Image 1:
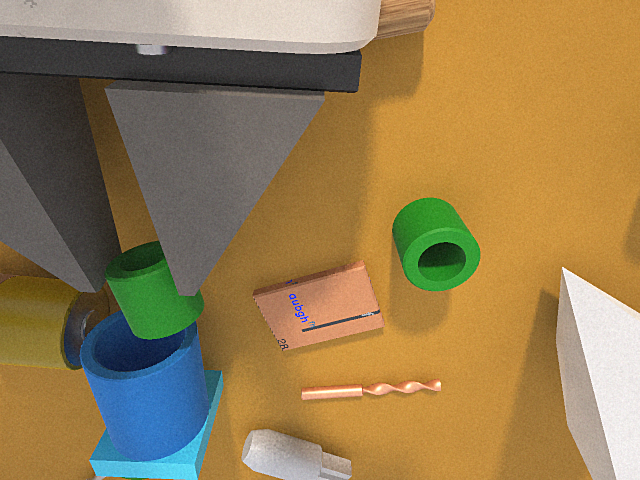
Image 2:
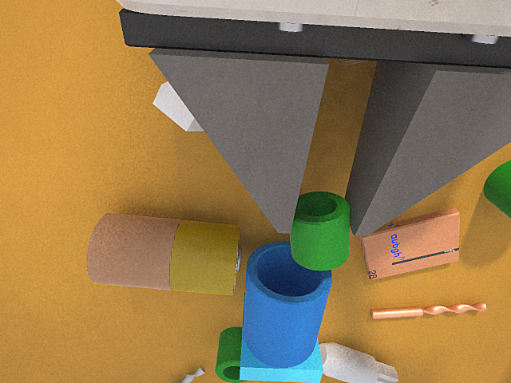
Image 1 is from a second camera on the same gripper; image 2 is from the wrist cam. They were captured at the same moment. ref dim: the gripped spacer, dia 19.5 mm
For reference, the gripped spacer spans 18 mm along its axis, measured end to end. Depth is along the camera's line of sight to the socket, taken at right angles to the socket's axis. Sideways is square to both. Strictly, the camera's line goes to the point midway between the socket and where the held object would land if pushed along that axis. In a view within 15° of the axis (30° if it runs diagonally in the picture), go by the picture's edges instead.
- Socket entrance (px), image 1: [141, 336]
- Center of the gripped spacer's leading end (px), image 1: [168, 314]
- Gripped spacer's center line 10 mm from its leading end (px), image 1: [156, 284]
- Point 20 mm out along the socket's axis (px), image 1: [126, 280]
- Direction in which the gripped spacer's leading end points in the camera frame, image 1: [0.14, 0.87, 0.47]
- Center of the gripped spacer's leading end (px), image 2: [319, 250]
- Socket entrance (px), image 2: [289, 268]
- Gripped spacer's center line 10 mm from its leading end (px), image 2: [318, 226]
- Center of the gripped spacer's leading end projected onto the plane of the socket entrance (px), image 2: [315, 270]
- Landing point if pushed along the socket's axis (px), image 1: [173, 338]
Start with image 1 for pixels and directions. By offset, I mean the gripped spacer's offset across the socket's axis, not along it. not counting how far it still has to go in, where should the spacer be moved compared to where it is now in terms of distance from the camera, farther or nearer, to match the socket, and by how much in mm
farther, 5.0 mm
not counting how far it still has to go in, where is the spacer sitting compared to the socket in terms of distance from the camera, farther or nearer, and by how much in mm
nearer, 5.0 mm
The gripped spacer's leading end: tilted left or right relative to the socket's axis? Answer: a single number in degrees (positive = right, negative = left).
9
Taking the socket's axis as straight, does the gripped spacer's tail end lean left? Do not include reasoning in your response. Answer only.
Yes
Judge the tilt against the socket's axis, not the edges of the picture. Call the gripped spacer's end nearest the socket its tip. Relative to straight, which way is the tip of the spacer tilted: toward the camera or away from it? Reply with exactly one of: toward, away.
toward
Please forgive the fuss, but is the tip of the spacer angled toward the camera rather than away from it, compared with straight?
Yes
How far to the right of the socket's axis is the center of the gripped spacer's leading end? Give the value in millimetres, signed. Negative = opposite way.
8.1
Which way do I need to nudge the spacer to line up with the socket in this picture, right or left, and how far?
Left, 8.1 mm
